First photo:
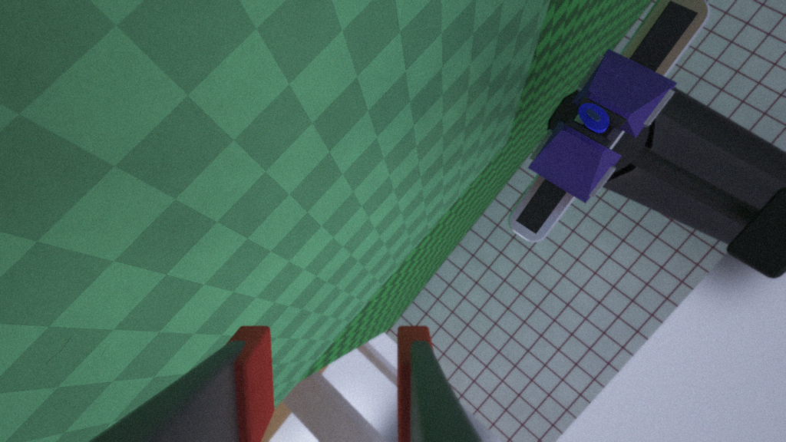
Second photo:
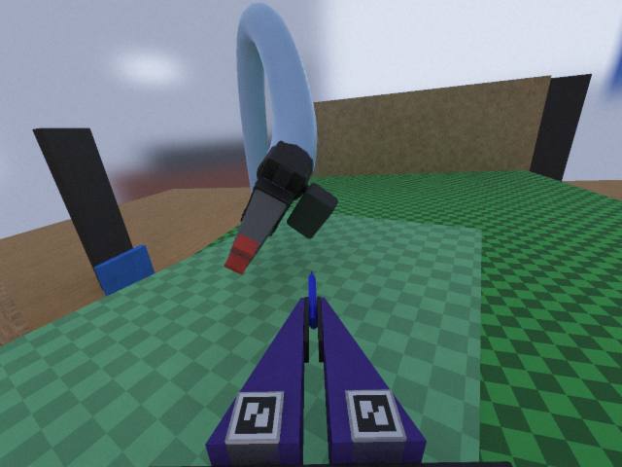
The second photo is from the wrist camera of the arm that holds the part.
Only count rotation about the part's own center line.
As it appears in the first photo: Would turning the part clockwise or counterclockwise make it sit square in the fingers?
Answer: Counterclockwise

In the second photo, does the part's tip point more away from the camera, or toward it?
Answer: Away

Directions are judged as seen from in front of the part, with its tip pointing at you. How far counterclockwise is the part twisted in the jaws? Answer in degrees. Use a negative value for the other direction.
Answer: -8
